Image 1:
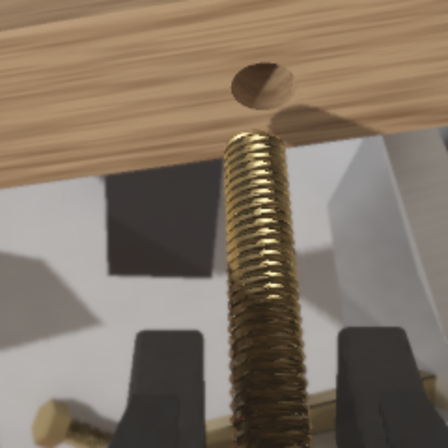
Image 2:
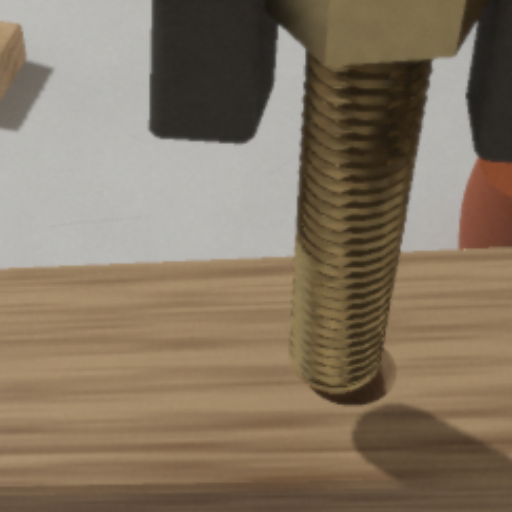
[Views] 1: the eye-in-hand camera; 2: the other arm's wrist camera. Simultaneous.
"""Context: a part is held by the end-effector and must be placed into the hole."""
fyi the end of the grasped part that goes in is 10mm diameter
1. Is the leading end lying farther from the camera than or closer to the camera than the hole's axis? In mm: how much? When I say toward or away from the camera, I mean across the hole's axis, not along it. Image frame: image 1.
5 mm farther

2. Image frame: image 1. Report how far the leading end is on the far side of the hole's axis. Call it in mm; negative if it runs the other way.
5

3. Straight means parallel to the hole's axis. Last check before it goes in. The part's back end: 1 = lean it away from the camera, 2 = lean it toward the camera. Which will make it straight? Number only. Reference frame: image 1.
2
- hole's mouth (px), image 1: (263, 86)
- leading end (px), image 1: (254, 147)
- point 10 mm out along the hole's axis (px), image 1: (267, 133)
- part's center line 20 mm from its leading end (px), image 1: (261, 265)
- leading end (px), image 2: (334, 357)
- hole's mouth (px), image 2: (349, 369)
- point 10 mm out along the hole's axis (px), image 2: (356, 311)
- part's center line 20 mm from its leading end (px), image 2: (348, 236)
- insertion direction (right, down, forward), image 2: [0.11, 0.65, 0.76]
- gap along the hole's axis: 8 mm
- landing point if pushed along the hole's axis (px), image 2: (329, 403)
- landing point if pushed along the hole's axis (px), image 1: (252, 110)

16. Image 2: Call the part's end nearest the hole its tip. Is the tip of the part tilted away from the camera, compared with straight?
Yes

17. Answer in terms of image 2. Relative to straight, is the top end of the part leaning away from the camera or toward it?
It leans 5 degrees toward the camera.
